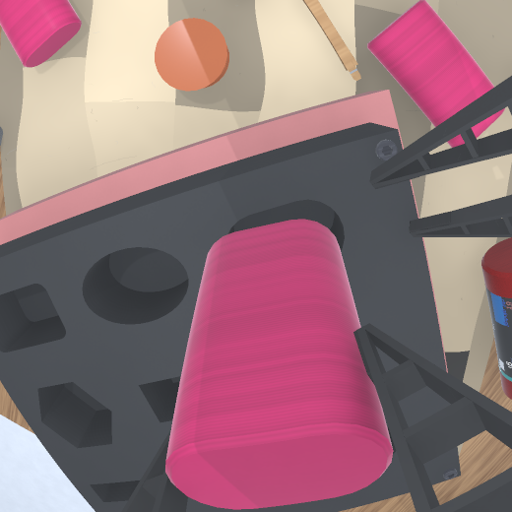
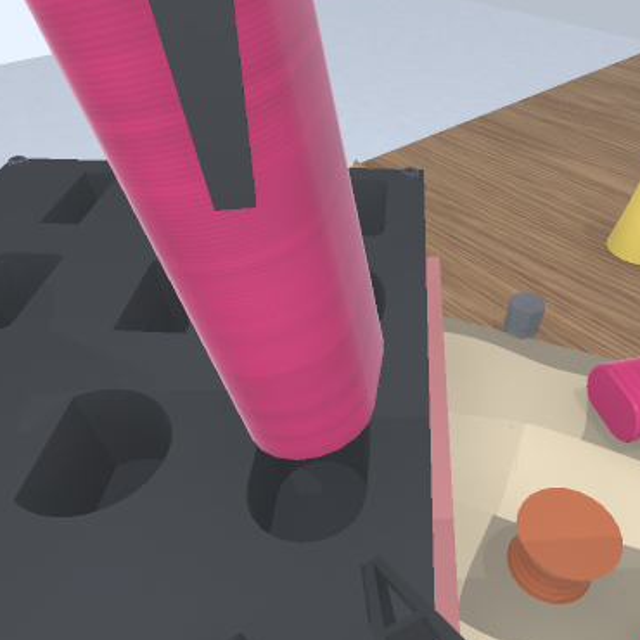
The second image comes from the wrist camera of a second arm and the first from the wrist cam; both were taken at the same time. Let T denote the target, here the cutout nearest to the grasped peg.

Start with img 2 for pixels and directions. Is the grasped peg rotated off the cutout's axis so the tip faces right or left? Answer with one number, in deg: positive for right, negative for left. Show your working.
Tip at (320, 384)
30 mm back along its center line: (272, 242)
If it were straight, that would be at (308, 244)
The difference has a component of 35.6 px left
At about 6.67 px/mm, that's 35.6 / 6.67 = 5.3 mm
Its tail end leans asin(5.3 / 30) = 10° that way, so its tip points right
Answer: 10

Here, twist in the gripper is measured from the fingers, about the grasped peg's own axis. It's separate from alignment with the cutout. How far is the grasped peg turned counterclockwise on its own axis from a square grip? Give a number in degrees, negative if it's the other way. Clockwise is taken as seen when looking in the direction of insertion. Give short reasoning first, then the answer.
Across its tip, its midline runs from (270, 387) to (374, 382)
Square in the fingers, that would run from (268, 398) to (373, 371)
So it's rolled about 17° clockwise
Answer: -17

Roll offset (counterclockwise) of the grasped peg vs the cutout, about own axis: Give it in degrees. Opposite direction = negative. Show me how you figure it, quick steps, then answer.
Across its tip, its midline runs from (270, 387) to (374, 382)
Matched to the cutout, that would run from (269, 389) to (374, 379)
So it's rolled about 4° clockwise
Answer: -4

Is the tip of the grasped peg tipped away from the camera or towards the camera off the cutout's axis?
towards

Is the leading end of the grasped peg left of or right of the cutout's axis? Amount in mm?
right, 3.4 mm

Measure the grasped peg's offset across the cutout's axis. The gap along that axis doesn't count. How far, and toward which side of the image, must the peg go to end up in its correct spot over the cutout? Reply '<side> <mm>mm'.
left 3.4mm

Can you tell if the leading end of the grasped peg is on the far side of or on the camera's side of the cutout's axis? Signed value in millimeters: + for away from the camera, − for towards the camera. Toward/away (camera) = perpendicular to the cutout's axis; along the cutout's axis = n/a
2.2

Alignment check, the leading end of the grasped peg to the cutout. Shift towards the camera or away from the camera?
towards
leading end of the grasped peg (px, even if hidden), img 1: (272, 259)
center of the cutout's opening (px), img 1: (284, 243)
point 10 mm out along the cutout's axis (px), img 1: (284, 253)
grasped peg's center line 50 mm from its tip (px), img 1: (275, 394)
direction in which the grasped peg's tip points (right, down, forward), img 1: [-0.09, -0.46, 0.88]
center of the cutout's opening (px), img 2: (311, 458)
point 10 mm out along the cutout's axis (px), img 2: (308, 429)
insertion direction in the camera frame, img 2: [0.00, 0.65, 0.76]
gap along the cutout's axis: 20.5 mm
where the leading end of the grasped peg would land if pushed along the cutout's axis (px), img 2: (326, 449)
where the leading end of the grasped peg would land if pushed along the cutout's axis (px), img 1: (273, 237)

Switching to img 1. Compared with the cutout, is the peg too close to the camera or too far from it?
Too close

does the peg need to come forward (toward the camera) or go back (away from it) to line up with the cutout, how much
back, 1.9 mm
